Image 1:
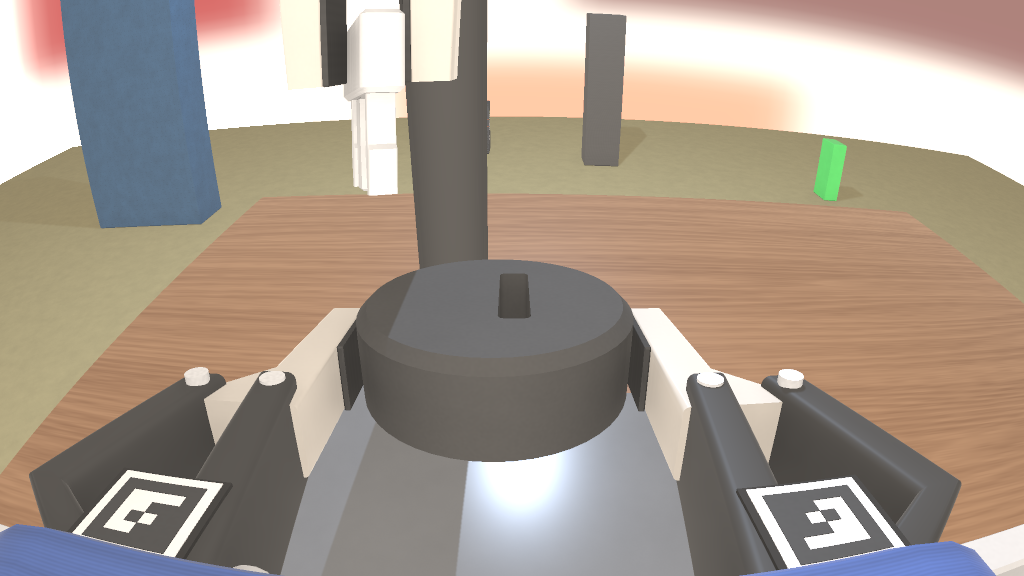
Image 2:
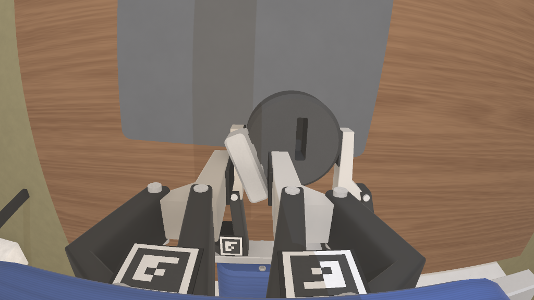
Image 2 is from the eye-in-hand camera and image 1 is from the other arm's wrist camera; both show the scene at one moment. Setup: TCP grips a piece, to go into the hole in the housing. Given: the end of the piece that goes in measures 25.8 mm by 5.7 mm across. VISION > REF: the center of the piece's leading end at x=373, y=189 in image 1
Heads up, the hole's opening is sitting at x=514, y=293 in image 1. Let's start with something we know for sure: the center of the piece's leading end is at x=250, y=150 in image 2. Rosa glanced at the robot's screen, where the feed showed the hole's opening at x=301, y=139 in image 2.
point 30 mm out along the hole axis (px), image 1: x=514, y=155
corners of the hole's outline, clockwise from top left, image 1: x=500, y=273, x=527, y=273, x=531, y=318, x=497, y=318
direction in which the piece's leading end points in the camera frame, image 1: [0.00, 0.96, 0.27]
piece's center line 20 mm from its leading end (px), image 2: x=248, y=160
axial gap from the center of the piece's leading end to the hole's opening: 23.3 mm
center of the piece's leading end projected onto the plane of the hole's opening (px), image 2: x=251, y=138
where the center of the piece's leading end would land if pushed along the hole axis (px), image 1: x=381, y=293
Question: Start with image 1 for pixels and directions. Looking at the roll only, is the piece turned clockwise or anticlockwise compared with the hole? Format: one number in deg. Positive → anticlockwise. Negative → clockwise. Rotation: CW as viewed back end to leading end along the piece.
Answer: 23
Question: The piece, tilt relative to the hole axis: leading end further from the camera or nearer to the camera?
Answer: nearer
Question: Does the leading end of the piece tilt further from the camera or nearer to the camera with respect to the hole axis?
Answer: nearer
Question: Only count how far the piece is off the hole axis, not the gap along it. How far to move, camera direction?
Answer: 3.7 mm toward the camera.
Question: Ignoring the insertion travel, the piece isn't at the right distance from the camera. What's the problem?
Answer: It's too far from the camera.
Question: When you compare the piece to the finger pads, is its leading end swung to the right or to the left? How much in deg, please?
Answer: 0°
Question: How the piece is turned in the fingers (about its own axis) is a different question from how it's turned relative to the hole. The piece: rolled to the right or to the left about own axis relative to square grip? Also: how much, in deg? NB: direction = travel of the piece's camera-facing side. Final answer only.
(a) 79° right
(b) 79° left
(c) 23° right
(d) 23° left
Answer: c
